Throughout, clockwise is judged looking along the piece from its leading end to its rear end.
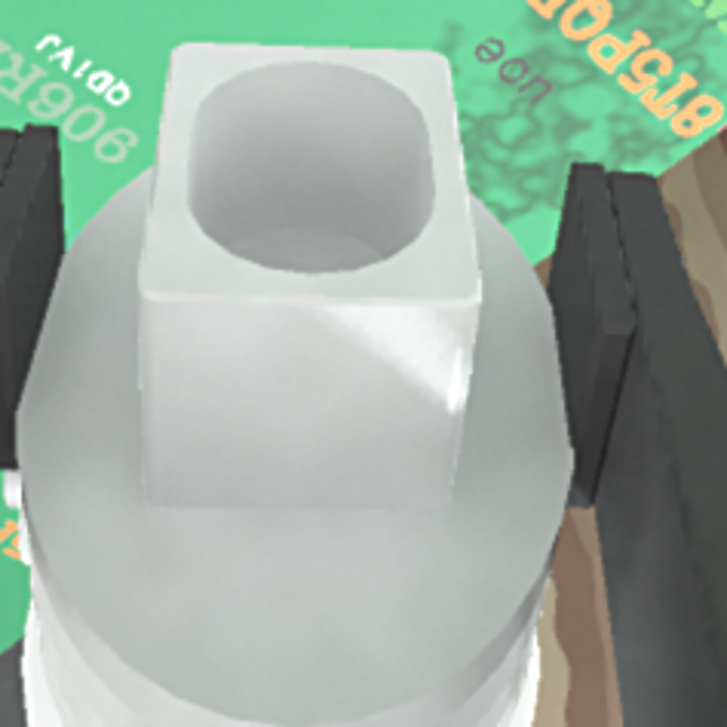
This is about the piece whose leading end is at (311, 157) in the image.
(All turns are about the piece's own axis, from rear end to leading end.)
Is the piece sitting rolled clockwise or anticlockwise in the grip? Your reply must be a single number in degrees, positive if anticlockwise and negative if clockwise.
3
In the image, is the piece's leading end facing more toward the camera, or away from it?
toward
